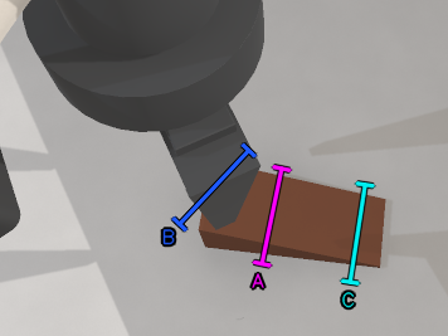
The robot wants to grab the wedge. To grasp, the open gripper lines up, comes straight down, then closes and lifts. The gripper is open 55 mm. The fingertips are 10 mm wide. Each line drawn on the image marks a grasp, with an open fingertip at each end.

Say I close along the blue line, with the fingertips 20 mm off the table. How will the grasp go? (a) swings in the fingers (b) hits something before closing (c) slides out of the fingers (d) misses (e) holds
c
